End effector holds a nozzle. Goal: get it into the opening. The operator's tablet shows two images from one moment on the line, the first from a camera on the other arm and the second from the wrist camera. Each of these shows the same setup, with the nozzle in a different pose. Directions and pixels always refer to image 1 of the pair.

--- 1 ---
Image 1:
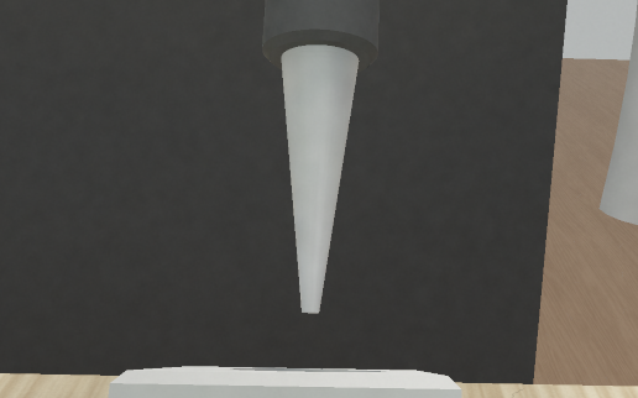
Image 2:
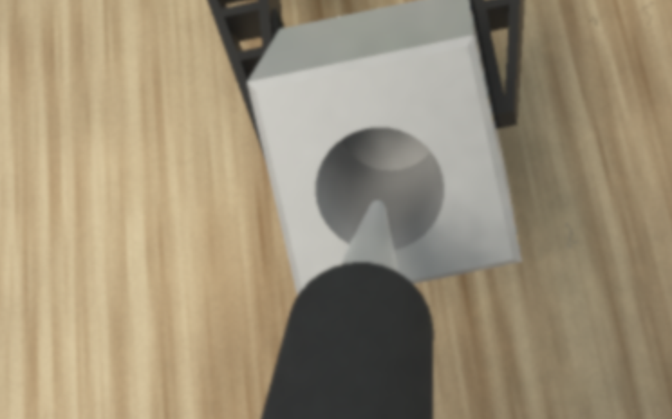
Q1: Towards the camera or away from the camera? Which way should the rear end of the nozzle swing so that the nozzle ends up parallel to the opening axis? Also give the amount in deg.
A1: 0 degrees

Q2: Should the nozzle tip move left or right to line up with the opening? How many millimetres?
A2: 0.0 mm

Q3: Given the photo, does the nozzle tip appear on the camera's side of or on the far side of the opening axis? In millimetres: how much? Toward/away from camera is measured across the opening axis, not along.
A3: 0.0 mm
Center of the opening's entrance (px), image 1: (308, 370)
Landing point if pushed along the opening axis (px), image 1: (308, 370)
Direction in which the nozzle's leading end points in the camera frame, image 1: [-0.02, 0.94, -0.33]

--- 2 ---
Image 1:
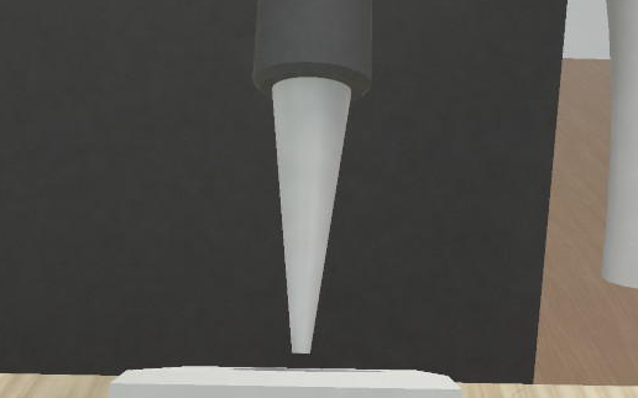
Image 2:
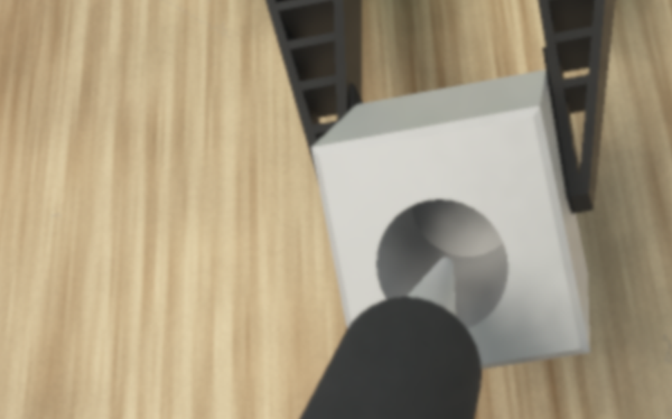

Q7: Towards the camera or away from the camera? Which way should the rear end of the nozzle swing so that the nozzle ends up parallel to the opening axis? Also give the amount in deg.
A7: 0 degrees

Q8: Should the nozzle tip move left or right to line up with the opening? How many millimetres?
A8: Right, 0.9 mm

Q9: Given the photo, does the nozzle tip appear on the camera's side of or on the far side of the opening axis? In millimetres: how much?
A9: Camera's side, 0.5 mm
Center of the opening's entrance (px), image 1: (308, 370)
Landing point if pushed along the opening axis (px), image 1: (300, 370)
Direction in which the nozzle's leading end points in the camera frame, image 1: [-0.02, 0.94, -0.33]

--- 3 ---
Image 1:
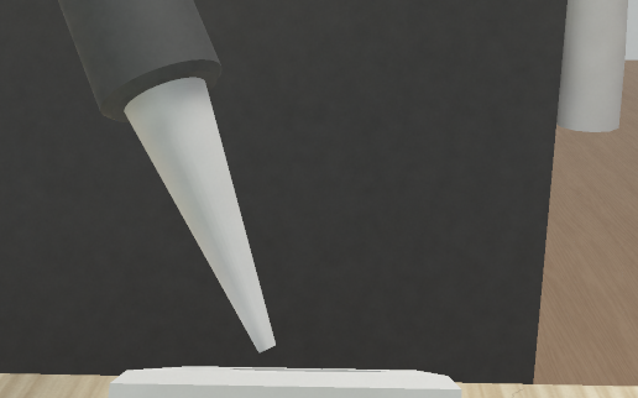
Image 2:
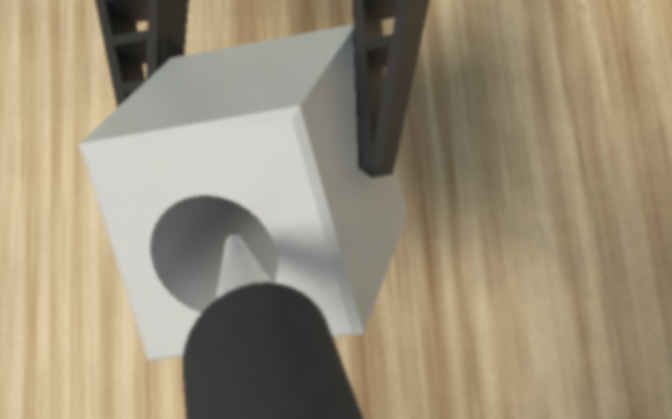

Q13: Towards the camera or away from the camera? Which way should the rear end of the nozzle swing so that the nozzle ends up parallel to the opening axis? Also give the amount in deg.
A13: Away, 2 degrees

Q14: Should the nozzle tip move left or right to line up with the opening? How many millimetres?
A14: Right, 4.7 mm

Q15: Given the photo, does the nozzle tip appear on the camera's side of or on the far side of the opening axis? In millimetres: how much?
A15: Camera's side, 2.5 mm
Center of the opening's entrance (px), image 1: (308, 370)
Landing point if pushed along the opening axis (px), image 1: (266, 369)
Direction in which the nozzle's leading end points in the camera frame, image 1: [0.42, 0.88, -0.22]

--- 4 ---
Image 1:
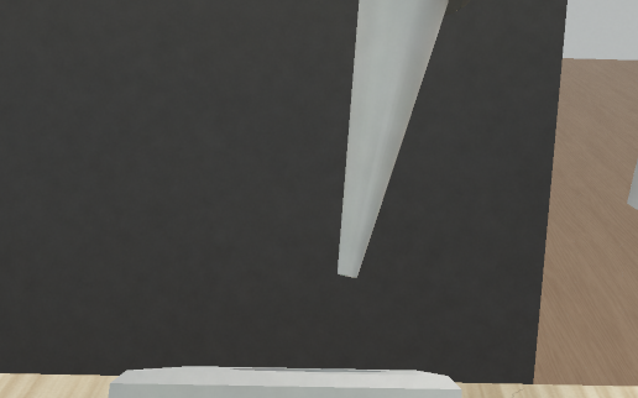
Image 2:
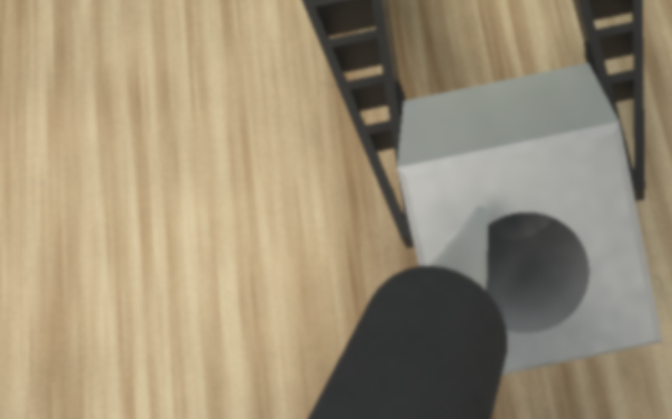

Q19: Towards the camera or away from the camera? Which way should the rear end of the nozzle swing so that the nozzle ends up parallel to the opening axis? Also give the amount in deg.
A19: Away, 3 degrees

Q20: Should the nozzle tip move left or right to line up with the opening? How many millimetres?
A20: Left, 3.9 mm

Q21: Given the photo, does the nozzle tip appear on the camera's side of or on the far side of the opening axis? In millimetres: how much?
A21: Camera's side, 13.9 mm
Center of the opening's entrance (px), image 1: (308, 370)
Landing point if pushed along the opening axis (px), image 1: (344, 373)
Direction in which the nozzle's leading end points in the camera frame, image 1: [-0.20, 0.94, -0.29]

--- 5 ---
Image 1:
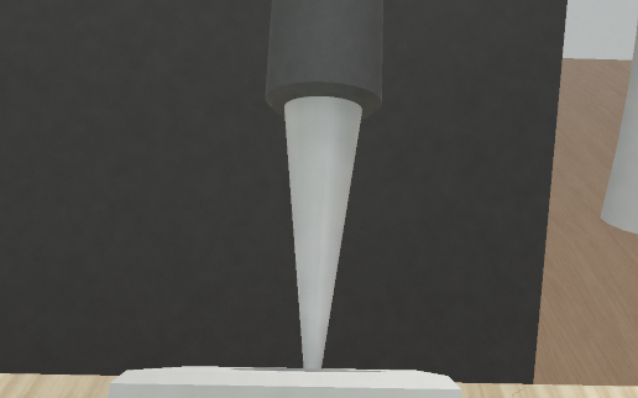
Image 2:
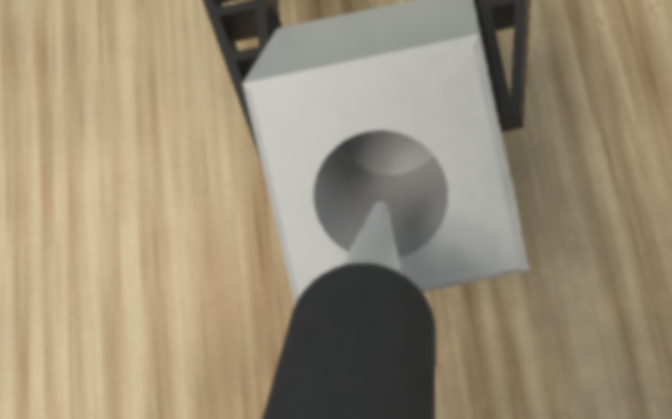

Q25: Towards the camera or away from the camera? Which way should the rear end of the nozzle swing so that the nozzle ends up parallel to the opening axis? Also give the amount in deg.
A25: 0 degrees

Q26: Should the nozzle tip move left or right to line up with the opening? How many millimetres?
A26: Left, 0.5 mm

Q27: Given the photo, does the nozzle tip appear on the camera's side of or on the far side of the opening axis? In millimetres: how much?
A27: Far side, 1.7 mm
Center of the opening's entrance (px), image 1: (308, 370)
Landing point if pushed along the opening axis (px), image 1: (312, 370)
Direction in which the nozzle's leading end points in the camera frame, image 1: [-0.02, 0.95, -0.33]
